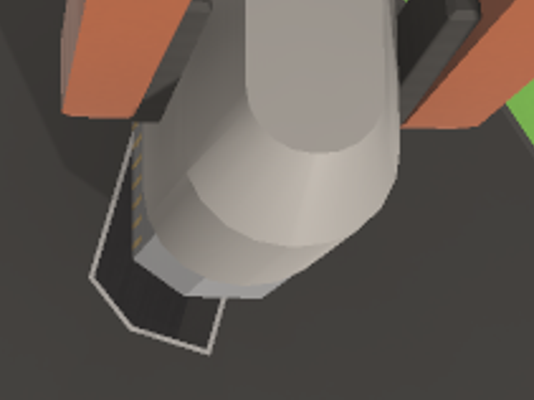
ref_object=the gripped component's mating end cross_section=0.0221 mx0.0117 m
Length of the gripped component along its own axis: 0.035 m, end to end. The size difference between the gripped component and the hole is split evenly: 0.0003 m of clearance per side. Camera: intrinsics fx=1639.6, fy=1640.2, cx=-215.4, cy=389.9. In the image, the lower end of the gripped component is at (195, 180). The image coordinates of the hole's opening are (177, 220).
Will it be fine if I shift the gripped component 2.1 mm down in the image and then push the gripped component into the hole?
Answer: No. Swing the gripped component's tail end 3° down in the image, pivoting on its tip. Roll it 16° clockwise, as seen from its tail end. Then make that move, and slide it straight in.
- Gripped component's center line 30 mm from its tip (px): (295, 66)
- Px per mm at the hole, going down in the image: 10.1
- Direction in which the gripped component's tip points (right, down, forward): [0.00, 0.16, 0.99]
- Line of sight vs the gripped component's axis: 21°
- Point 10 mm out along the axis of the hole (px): (205, 196)
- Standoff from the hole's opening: 7.4 mm
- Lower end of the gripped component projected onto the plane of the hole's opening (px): (175, 199)
